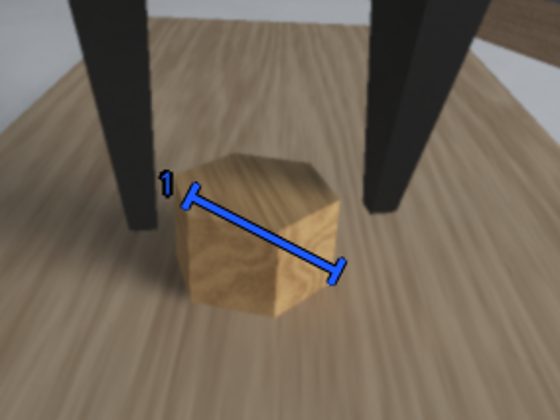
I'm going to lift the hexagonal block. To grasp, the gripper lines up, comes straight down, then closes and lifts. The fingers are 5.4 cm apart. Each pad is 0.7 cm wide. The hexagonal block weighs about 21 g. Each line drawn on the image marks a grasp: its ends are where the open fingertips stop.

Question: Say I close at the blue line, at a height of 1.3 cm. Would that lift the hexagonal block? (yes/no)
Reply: yes
